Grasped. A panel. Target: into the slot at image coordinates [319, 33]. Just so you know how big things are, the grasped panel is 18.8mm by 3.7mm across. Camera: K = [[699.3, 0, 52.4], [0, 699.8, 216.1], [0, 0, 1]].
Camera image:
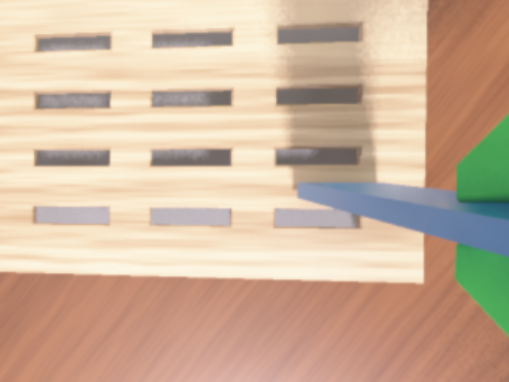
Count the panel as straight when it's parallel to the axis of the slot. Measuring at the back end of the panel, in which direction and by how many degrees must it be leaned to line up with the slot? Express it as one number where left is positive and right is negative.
+4°
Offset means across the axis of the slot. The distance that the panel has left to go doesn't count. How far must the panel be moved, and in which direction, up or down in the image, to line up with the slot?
38 mm up
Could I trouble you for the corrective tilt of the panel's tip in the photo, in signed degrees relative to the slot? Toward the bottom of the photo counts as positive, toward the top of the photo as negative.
+5°
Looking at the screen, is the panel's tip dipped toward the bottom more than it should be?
No
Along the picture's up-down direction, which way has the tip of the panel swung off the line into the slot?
Upward
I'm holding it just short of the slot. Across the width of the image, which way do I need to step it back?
To the left.
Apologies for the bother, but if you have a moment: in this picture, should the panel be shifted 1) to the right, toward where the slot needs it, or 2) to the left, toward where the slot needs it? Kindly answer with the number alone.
2
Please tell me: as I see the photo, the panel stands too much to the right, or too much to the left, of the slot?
Too much to the right
